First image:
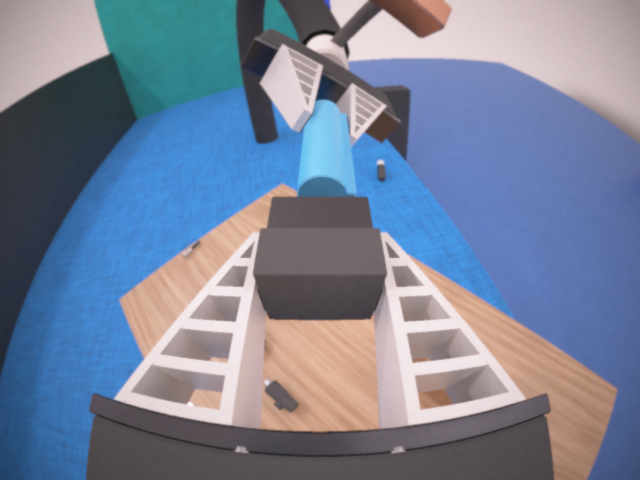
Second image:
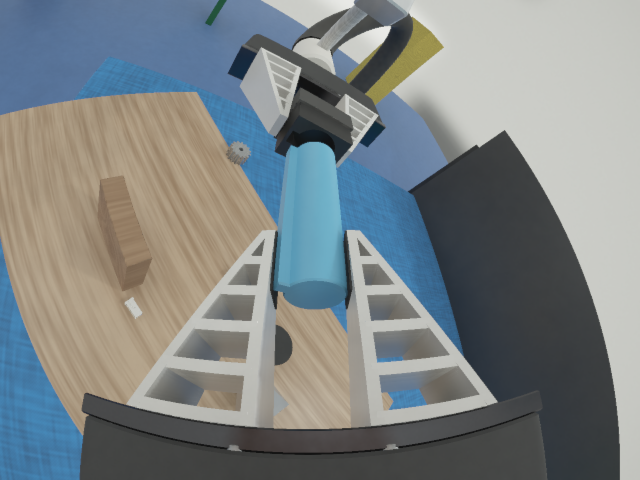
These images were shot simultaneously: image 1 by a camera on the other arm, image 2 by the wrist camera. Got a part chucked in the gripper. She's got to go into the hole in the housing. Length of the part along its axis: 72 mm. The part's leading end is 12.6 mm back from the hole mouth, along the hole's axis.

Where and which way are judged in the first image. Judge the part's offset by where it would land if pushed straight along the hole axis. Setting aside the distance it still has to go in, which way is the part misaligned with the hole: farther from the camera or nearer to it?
Nearer

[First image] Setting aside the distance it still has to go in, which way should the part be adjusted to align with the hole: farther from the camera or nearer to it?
Farther

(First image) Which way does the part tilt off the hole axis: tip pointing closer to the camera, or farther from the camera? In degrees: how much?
0.7° farther

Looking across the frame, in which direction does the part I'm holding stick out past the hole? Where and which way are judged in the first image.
To the right.

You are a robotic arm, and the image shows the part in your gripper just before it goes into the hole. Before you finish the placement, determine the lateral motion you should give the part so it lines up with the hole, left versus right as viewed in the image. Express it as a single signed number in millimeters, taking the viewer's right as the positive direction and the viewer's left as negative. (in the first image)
-0.9 mm

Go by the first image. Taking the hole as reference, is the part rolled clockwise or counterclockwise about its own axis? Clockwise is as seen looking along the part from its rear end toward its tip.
Counterclockwise

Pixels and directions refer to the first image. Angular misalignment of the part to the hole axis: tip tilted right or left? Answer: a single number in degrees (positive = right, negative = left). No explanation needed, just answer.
-0.8
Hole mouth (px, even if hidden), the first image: (320, 222)
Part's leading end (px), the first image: (322, 195)
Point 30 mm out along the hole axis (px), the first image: (320, 172)
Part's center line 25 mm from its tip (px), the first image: (322, 159)
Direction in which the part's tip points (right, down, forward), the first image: [-0.01, 0.77, -0.63]
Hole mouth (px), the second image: (313, 148)
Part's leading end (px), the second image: (314, 158)
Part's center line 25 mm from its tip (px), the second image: (314, 193)
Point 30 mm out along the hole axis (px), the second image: (313, 185)
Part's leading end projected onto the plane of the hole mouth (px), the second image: (313, 144)
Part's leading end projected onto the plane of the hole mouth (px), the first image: (322, 218)
